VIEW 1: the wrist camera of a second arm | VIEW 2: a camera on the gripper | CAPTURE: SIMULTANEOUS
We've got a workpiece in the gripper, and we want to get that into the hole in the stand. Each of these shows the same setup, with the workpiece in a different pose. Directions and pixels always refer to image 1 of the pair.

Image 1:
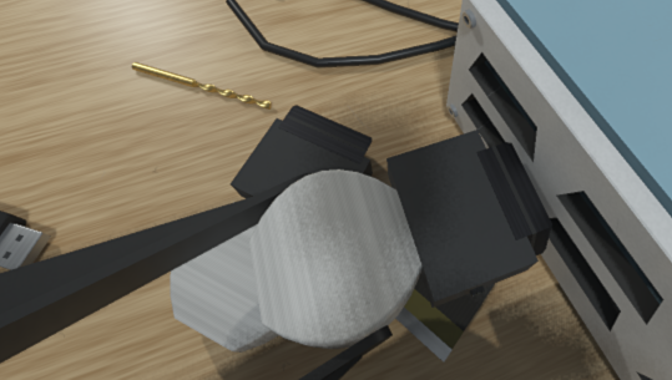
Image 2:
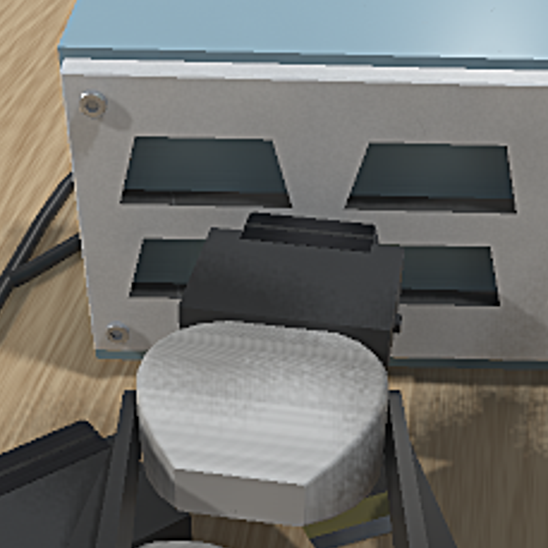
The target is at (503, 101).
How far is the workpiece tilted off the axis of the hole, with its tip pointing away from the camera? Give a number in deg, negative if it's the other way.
-2

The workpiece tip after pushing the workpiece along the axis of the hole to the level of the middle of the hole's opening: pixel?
(536, 183)

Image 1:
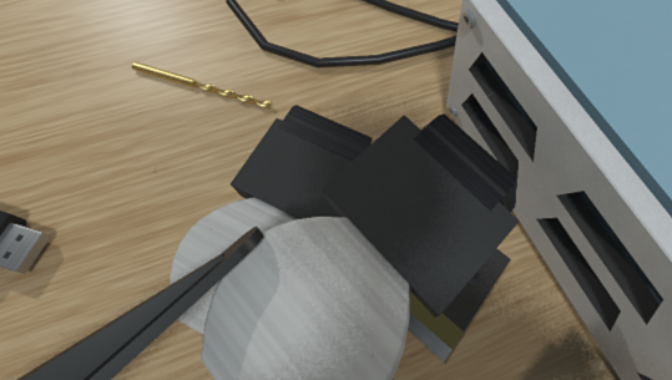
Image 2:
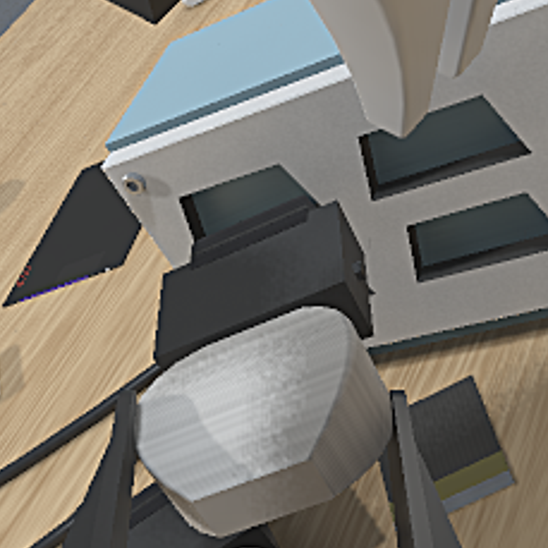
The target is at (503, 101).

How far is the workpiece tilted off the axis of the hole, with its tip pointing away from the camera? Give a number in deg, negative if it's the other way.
5

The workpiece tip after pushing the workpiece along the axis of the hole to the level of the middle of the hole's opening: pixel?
(522, 129)

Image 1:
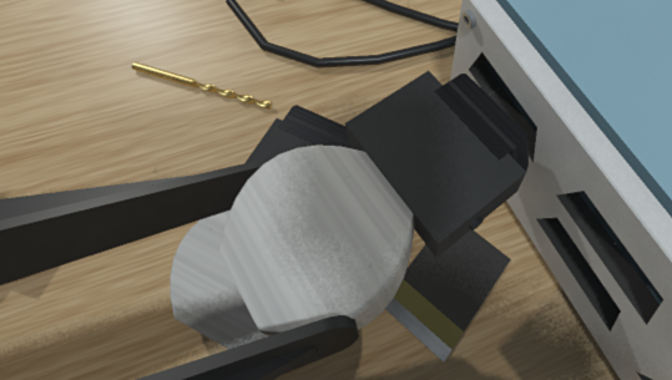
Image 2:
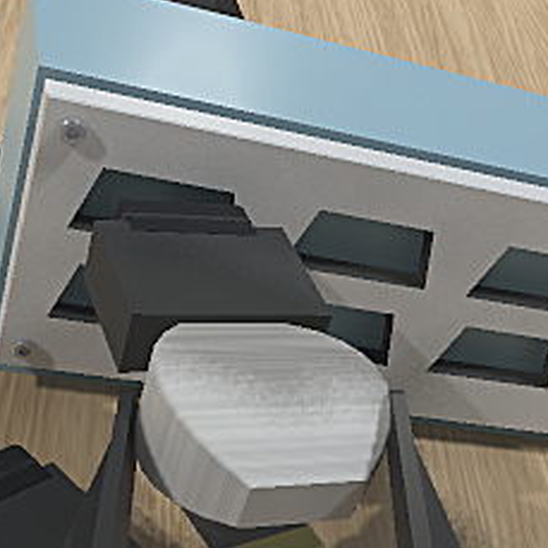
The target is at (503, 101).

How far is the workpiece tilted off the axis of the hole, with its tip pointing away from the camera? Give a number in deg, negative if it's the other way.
4

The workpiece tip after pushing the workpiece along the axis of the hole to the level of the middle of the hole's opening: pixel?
(507, 107)

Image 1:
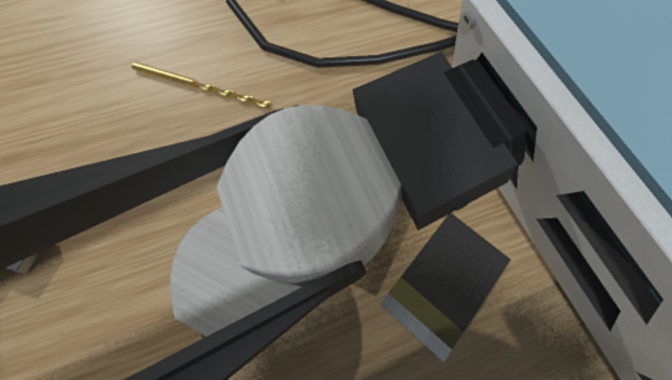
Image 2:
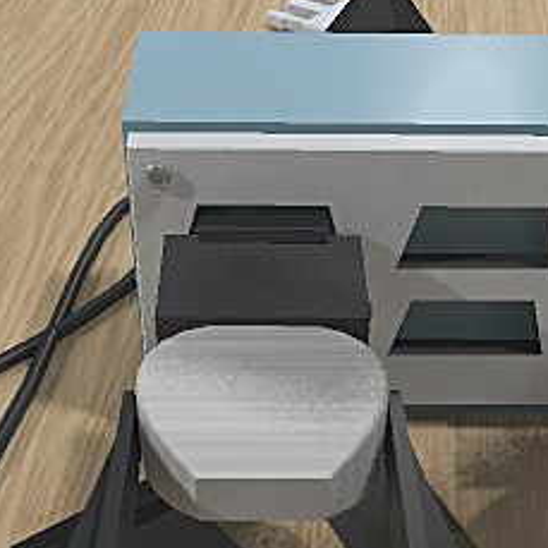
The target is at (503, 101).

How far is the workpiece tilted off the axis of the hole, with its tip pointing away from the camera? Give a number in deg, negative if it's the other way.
0

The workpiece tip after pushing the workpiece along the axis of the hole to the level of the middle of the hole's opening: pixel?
(503, 101)
